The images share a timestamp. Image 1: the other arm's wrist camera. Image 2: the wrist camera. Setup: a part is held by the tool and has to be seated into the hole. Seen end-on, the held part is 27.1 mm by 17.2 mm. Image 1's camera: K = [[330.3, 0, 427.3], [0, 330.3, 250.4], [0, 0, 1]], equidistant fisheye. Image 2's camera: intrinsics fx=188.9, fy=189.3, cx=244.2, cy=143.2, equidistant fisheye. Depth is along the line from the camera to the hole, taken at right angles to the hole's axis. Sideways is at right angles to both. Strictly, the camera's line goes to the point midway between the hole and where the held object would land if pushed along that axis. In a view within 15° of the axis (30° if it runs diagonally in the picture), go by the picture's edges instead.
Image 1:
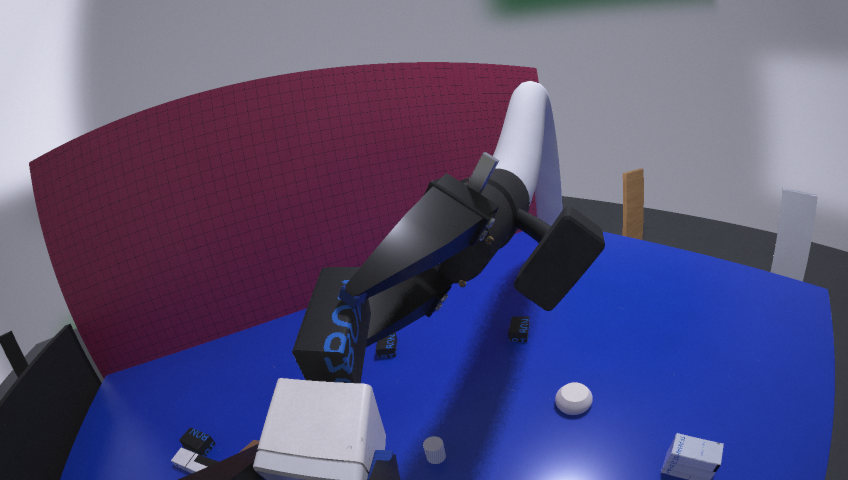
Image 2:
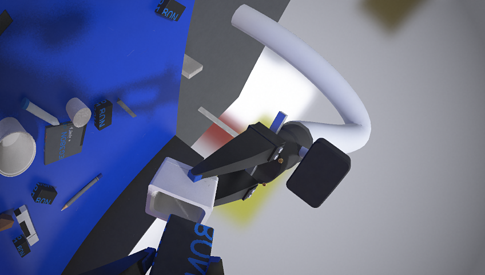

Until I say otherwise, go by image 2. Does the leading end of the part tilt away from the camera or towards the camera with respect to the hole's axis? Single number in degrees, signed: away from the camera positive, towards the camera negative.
0
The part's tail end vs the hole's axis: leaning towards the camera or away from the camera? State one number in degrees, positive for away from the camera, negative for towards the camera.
0
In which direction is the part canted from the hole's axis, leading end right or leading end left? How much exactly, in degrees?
0°
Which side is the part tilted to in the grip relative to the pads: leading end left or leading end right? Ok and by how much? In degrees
0°
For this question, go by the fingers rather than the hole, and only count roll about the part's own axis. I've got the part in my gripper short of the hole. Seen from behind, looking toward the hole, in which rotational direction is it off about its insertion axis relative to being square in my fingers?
Clockwise
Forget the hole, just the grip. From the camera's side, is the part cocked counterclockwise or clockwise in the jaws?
clockwise
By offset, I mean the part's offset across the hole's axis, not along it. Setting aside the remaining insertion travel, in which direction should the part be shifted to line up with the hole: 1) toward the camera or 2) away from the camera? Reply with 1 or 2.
1
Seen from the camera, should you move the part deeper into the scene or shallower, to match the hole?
Shallower
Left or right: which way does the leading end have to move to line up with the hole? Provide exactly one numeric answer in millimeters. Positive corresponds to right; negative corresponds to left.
-11
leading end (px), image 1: (326, 378)
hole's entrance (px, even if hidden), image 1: (336, 412)
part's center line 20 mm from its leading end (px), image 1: (337, 332)
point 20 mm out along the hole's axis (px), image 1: (344, 365)
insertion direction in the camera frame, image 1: [0.01, 0.57, -0.82]
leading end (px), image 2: (189, 227)
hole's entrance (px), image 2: (176, 211)
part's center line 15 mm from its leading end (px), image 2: (184, 248)
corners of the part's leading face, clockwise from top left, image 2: (171, 213), (213, 228), (205, 240), (167, 226)
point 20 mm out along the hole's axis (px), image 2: (166, 238)
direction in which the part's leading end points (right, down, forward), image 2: [0.01, -0.48, 0.88]
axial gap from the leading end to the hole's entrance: 7 mm
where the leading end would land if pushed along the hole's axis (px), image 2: (191, 219)
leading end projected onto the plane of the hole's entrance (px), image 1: (322, 396)
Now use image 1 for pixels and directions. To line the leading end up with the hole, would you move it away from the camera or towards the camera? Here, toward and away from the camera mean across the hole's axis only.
away
